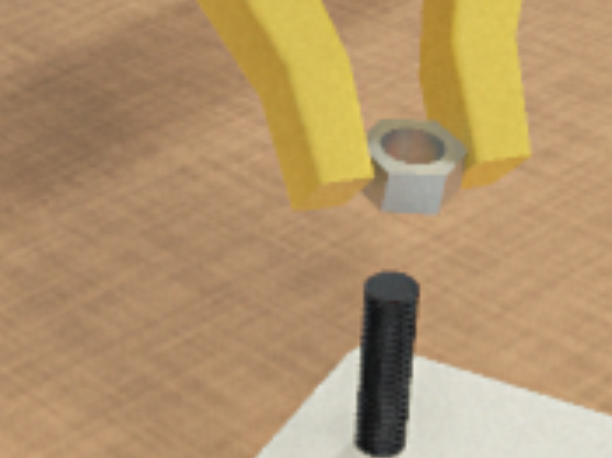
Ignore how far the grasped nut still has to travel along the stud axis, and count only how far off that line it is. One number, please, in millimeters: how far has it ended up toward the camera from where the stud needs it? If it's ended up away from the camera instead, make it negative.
+3 mm
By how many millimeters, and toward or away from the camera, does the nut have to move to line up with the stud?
3 mm away from the camera.
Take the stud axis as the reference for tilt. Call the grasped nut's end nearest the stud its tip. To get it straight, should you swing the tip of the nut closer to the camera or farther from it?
closer
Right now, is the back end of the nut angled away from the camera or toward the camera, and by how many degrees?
Toward the camera, 5 degrees
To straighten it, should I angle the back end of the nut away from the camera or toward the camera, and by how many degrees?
Away from the camera, 5 degrees
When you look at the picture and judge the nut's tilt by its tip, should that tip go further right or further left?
The tip should go further right.
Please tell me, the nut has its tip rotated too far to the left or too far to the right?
Too far to the left.
